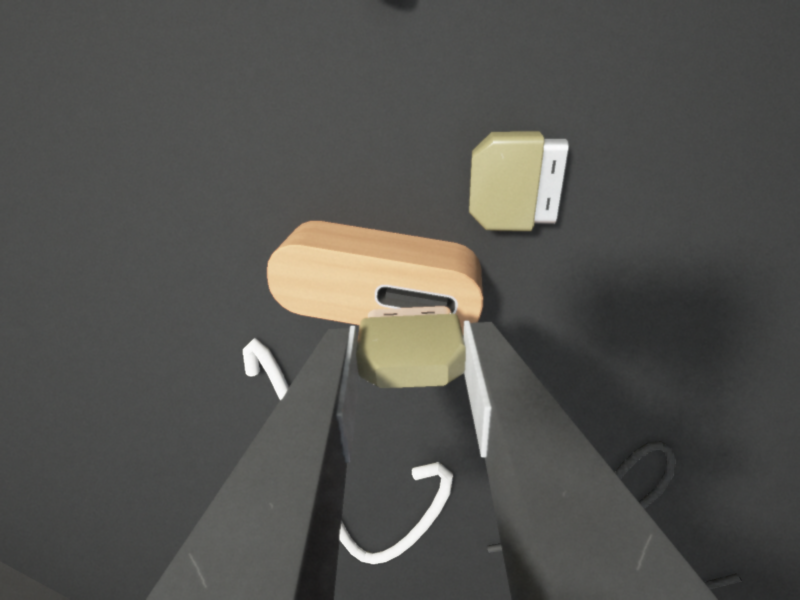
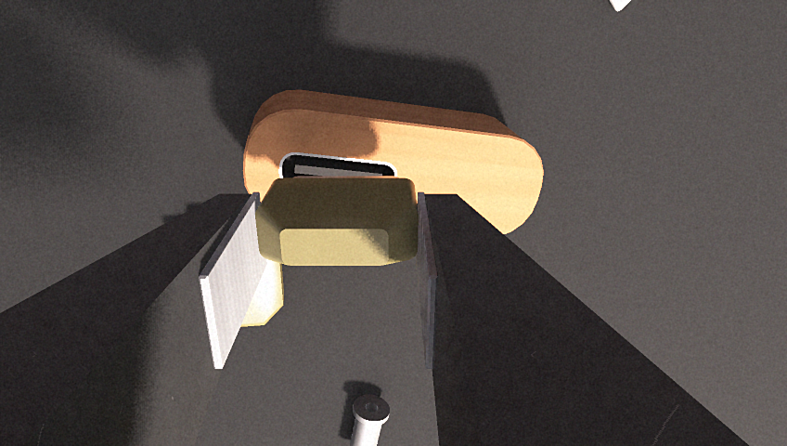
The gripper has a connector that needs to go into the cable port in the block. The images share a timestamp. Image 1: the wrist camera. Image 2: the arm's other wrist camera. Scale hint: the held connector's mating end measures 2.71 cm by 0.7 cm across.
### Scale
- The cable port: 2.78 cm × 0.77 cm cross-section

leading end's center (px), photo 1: (409, 316)
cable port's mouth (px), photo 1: (415, 301)
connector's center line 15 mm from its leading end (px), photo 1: (410, 344)
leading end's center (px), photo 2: (346, 190)
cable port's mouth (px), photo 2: (339, 174)
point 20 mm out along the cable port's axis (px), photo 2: (344, 206)
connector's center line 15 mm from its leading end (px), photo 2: (341, 216)
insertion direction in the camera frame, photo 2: [-0.14, -0.42, 0.90]
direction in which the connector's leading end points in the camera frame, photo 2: [0.00, -0.41, 0.91]
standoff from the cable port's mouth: 1.02 cm
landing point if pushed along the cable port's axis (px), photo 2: (343, 175)
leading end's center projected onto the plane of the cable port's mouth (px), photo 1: (412, 300)
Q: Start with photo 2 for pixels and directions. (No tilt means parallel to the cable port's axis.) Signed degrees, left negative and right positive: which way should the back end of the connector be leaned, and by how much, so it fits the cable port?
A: +8°
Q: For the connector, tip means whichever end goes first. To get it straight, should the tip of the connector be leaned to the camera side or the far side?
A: Lean it 2° to the camera side.
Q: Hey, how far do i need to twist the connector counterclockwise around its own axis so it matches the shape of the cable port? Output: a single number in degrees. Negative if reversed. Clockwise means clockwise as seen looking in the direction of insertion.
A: -9
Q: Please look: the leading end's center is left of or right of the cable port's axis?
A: right
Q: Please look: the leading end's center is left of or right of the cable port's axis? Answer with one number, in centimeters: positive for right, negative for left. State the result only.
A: +0.10
